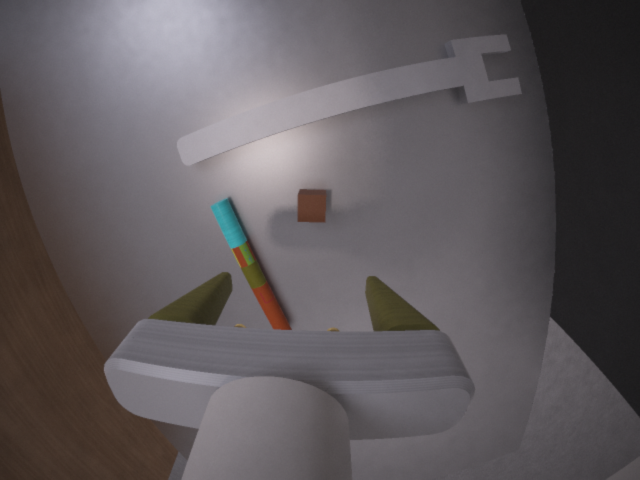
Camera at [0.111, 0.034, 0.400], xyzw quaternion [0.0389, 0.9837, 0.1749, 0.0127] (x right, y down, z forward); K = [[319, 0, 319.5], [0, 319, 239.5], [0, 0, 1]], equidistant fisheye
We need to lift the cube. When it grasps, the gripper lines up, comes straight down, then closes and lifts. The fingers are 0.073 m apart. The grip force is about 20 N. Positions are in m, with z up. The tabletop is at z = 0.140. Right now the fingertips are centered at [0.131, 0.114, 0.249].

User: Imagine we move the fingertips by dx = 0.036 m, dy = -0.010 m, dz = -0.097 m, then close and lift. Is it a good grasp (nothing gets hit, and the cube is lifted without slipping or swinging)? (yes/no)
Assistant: no

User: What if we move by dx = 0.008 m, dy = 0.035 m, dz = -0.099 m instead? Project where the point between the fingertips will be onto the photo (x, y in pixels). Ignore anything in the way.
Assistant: [301, 266]

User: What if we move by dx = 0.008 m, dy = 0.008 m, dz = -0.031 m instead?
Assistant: [289, 272]

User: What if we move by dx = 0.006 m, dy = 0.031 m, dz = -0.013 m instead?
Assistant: [296, 319]

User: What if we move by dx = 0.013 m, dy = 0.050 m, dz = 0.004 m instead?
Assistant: [285, 359]
